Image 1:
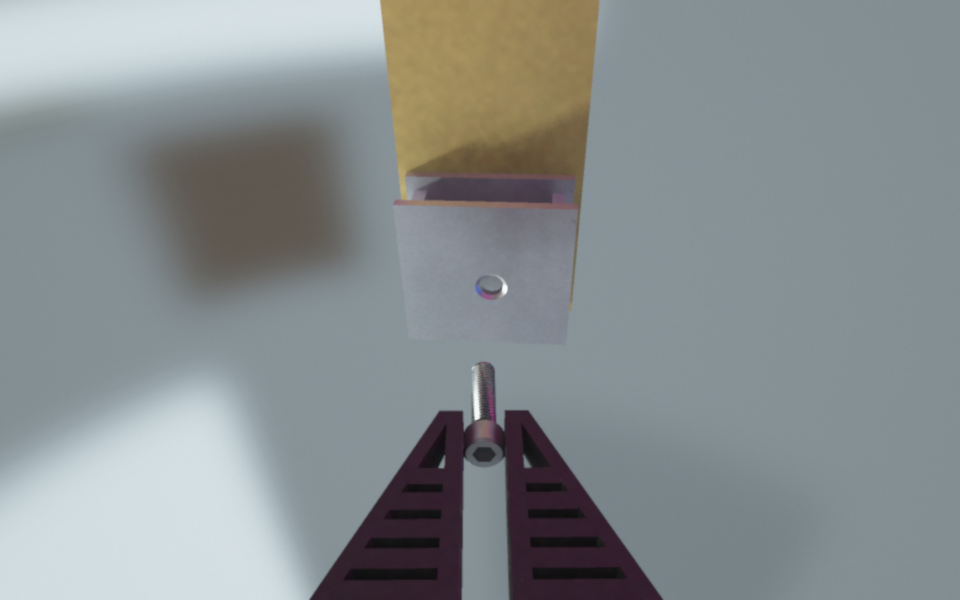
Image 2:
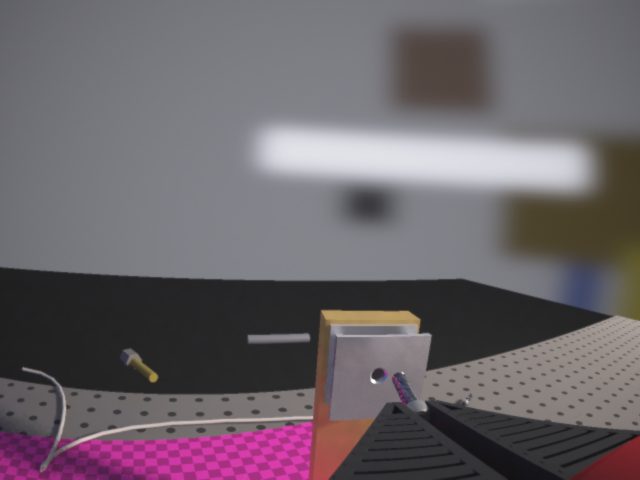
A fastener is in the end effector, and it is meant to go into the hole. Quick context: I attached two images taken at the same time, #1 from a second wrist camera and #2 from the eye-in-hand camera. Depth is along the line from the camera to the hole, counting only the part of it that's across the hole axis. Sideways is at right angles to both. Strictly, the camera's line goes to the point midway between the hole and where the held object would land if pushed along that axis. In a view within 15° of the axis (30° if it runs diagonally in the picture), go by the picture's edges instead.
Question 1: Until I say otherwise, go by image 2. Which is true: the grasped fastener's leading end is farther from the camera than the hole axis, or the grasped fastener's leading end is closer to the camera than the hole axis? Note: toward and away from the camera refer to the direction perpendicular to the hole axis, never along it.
closer

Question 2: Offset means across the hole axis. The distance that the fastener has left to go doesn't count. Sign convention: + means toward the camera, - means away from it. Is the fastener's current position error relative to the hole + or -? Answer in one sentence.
The error is +.
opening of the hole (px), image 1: [490, 287]
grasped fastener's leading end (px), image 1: [483, 369]
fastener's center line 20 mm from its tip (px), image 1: [484, 436]
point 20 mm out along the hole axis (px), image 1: [484, 344]
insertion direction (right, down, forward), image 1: [0.09, -0.61, 0.79]
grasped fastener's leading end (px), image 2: [398, 377]
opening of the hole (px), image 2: [378, 375]
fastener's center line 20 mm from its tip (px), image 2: [414, 411]
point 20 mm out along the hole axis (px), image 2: [395, 399]
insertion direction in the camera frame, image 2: [-0.14, -0.07, 0.99]
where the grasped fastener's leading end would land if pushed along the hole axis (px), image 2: [382, 357]
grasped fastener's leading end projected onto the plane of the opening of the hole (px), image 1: [489, 315]
